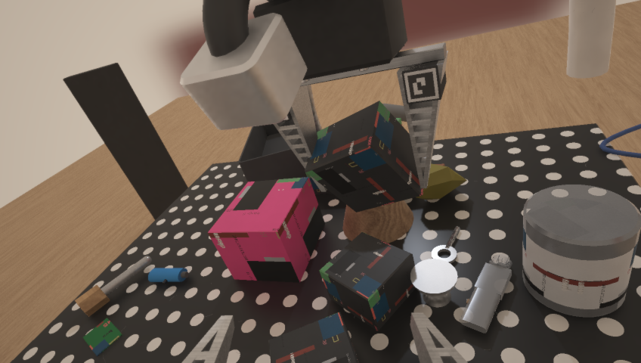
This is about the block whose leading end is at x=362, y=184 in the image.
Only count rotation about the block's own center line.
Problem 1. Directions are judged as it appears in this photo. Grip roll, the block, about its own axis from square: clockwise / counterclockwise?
counterclockwise
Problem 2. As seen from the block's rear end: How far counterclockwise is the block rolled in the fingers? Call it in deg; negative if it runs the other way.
-20.7
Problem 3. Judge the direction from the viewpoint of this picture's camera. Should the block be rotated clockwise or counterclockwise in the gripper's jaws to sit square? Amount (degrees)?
clockwise, 20.7°
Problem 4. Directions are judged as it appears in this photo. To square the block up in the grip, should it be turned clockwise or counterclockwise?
clockwise
